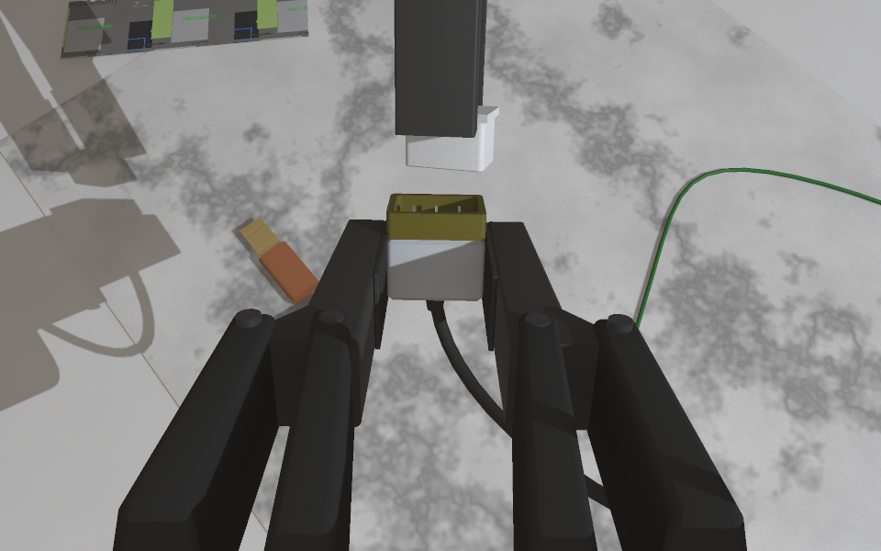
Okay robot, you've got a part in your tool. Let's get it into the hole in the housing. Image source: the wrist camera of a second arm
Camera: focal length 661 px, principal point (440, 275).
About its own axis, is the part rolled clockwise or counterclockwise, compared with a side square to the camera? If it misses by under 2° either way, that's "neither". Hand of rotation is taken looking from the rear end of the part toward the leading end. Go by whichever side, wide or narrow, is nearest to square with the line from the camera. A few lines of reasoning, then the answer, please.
Across its leading end, its midline runs from (412, 160) to (488, 166)
Square to the camera, that would run from (410, 162) to (489, 164)
So it's rolled about 15° clockwise
=> clockwise

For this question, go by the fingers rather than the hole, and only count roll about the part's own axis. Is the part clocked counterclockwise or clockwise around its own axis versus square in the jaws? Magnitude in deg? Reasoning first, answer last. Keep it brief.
Across its leading end, its midline runs from (412, 160) to (488, 166)
Square in the fingers, that would run from (411, 162) to (489, 165)
So it's rolled about 10° clockwise
=> 10° clockwise

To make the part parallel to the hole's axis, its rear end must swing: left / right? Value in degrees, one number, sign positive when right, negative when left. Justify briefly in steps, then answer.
Leading end at (449, 163)
10 mm back along its center line: (450, 125)
If it were straight, that would be at (450, 125)
The difference has a component of 0.0 px right
At about 3.81 px/mm, that's 0.0 / 3.81 = 0.0 mm
Its rear end leans asin(0.0 / 10) = 0° that way
=> 0

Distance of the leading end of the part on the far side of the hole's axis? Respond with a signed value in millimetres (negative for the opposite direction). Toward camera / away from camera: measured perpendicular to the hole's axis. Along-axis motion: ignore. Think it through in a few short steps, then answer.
Leading end at (449, 163), hole at (436, 203)
Gap along the axis ≈ 8.3 mm
Pushed straight in, it lands at (449, 193)
Its miss has a component of 10.1 px farther from the camera
Scale that way ≈ 1.03 px/mm
Offset = 10.1 / 1.03 = 9.8 mm
=> 9.8

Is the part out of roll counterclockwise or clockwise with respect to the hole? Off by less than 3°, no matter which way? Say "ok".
clockwise
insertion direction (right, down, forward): [-0.02, 0.92, 0.38]
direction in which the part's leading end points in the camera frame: [-0.02, 0.92, 0.38]
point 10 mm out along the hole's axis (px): (437, 165)
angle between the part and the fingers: 2°
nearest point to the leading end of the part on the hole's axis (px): (437, 172)
